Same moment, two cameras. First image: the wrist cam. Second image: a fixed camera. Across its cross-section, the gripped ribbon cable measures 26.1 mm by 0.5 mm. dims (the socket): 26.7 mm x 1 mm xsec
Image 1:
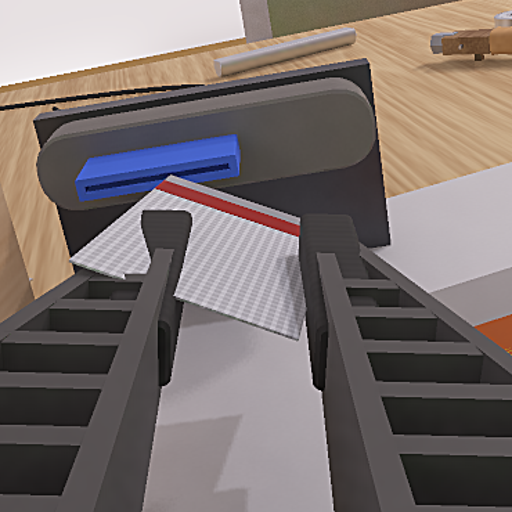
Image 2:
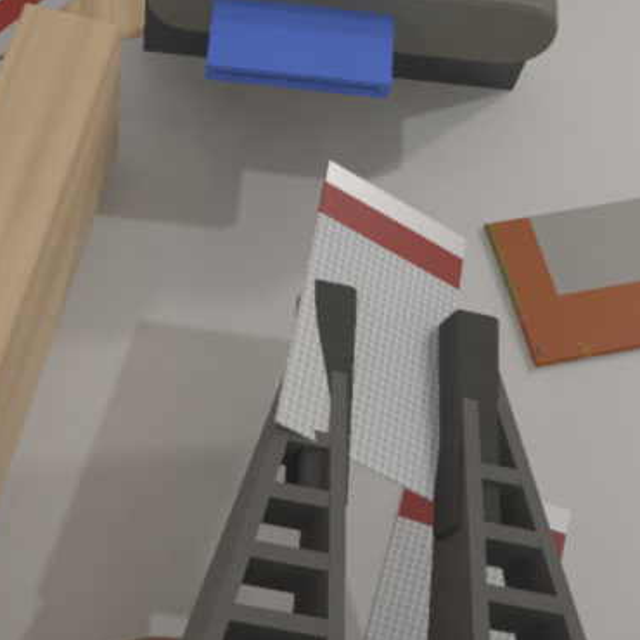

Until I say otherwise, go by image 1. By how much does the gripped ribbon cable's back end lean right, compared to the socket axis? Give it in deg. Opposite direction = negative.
-9.4

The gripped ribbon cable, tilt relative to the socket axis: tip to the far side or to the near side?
Far side

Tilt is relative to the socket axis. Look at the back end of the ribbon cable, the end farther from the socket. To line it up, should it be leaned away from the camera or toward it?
Away

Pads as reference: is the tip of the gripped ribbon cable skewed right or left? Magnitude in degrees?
8.4° right

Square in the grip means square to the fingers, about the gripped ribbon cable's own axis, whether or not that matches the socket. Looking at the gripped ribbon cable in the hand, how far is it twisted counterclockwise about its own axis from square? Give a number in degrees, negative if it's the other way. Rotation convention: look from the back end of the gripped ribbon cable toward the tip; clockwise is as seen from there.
-15.5

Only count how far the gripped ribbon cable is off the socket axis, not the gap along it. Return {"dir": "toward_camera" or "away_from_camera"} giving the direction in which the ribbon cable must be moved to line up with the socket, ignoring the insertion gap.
{"dir": "away_from_camera"}

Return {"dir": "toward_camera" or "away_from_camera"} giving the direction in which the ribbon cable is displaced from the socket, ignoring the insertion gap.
{"dir": "toward_camera"}

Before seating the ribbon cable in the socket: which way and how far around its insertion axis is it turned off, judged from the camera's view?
clockwise 26.3°

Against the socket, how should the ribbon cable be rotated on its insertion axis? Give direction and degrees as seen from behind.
Anticlockwise 26.3°
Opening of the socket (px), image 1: (156, 178)
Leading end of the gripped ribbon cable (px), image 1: (247, 202)
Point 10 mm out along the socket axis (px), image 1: (150, 196)
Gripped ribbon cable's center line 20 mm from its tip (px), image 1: (225, 235)
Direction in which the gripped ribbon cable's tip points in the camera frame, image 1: [0.15, -0.26, 0.95]
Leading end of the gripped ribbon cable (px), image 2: (398, 201)
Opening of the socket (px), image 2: (297, 81)
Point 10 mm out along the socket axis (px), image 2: (293, 133)
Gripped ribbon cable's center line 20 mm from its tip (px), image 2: (380, 305)
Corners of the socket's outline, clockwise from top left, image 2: (215, 71), (379, 88), (378, 92), (215, 74)
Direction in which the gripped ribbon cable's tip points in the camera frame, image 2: [0.25, -0.78, 0.57]
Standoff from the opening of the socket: 2.0 cm
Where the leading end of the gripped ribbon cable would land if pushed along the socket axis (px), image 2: (401, 93)
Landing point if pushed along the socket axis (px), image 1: (248, 164)

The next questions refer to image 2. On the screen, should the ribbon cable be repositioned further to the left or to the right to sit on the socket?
It should be repositioned further to the left.
